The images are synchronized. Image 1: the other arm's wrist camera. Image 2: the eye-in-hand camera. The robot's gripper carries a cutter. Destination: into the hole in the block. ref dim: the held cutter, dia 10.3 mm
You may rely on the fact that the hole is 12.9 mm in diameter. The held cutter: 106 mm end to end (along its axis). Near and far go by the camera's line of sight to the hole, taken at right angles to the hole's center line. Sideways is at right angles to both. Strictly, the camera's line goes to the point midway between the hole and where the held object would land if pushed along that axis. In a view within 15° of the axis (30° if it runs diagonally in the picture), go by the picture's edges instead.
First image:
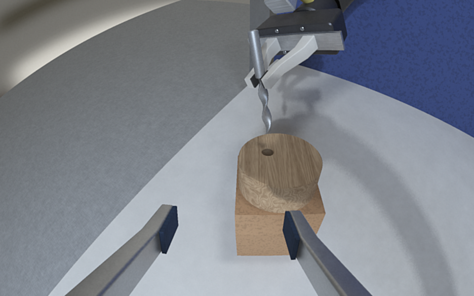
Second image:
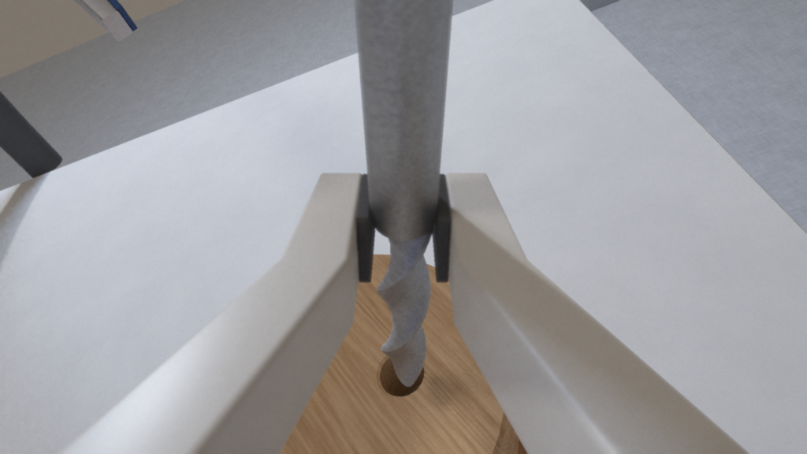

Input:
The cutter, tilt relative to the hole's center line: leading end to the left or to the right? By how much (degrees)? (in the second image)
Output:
11 deg left
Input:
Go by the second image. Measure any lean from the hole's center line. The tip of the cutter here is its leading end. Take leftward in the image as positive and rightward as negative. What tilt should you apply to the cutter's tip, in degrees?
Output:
-11°
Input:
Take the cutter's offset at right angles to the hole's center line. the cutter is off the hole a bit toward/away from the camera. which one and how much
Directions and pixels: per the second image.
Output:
toward, 9.3 mm
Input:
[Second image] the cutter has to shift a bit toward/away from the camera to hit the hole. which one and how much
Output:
away, 9.3 mm
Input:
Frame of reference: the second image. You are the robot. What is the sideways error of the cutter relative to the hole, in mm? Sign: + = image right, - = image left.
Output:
+1.3 mm
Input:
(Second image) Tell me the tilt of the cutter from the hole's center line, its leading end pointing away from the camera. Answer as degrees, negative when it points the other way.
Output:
+7
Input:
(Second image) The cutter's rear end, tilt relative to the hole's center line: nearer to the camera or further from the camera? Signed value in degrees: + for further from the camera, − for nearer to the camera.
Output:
-7
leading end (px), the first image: [268, 130]
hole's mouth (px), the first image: [267, 151]
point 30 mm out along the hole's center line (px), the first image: [269, 128]
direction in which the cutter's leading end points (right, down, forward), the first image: [0.18, 0.87, 0.46]
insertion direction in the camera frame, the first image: [0.01, 0.80, 0.60]
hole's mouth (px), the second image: [401, 372]
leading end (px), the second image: [403, 367]
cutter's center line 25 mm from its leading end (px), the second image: [403, 318]
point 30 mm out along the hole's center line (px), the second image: [372, 324]
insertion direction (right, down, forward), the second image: [0.23, 0.60, 0.77]
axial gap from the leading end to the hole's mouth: 21.0 mm
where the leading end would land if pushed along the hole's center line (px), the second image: [421, 397]
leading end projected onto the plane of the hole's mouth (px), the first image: [267, 146]
